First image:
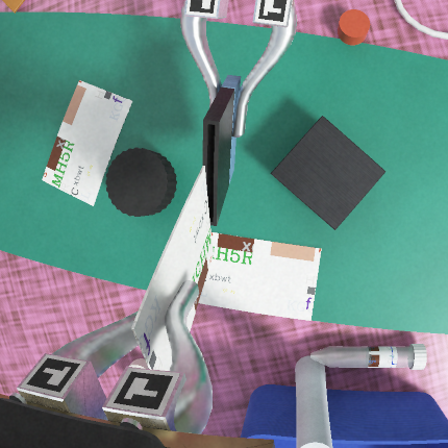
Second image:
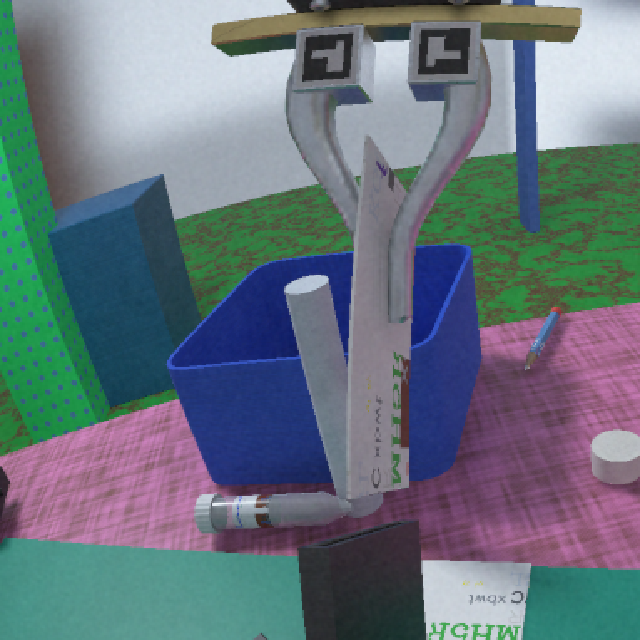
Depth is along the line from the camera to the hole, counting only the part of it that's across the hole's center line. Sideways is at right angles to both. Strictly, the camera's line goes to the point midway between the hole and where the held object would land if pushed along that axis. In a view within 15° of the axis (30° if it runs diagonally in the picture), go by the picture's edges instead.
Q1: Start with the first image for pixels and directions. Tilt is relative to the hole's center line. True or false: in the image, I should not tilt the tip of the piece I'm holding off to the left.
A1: False
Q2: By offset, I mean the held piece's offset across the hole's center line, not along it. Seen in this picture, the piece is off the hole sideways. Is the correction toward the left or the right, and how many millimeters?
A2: Toward the left, 5.0 mm
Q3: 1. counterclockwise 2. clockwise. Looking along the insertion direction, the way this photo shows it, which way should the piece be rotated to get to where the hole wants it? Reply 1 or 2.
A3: 2
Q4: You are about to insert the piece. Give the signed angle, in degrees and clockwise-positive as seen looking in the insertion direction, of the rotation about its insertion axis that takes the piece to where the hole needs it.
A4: +4°
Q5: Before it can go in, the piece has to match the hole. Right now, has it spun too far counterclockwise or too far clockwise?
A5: counterclockwise
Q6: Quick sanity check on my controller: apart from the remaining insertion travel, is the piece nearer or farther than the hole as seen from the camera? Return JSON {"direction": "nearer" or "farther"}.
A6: {"direction": "farther"}
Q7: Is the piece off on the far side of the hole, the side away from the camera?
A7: Yes
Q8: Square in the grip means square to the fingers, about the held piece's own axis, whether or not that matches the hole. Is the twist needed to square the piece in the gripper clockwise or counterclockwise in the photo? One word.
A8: counterclockwise
